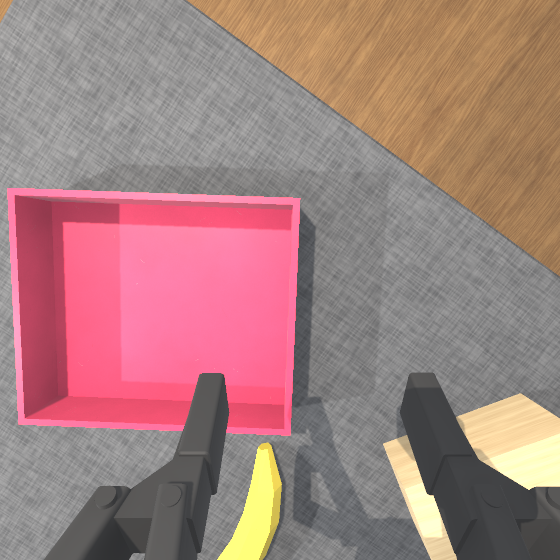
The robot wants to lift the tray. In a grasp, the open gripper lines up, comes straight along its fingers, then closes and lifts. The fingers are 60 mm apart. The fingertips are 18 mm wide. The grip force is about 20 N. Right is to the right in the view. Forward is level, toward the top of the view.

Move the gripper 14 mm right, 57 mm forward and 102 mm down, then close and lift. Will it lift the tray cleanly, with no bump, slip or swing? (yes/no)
yes
